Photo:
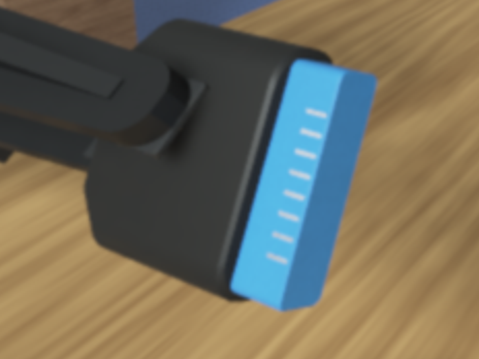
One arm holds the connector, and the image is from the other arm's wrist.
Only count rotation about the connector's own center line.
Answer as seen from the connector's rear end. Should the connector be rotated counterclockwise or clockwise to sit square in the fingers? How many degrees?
Counterclockwise, 24.8 degrees
